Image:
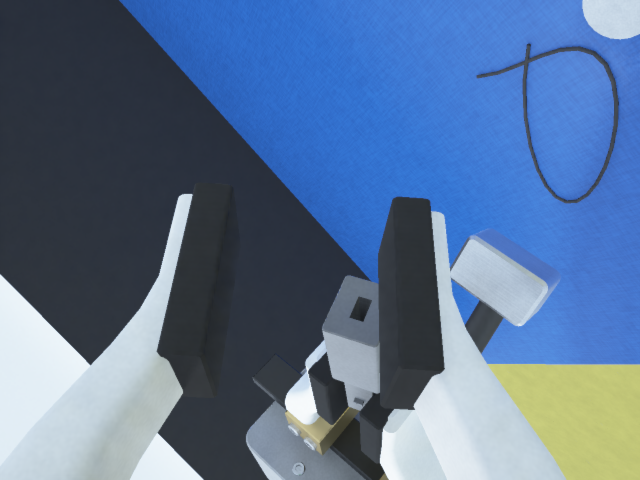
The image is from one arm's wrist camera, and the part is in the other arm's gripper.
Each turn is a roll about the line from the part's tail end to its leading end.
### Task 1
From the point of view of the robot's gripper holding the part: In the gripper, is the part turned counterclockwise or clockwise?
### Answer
Clockwise
